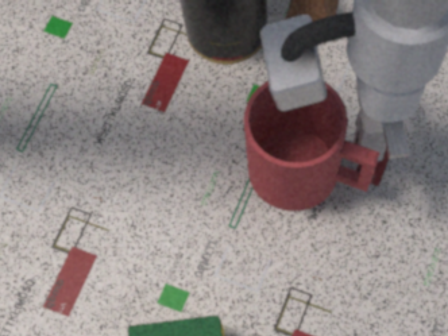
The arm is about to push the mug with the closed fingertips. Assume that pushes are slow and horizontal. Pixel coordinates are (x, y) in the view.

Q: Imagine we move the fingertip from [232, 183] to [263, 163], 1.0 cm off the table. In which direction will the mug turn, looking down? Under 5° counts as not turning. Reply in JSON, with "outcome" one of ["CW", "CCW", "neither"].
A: {"outcome": "CW"}
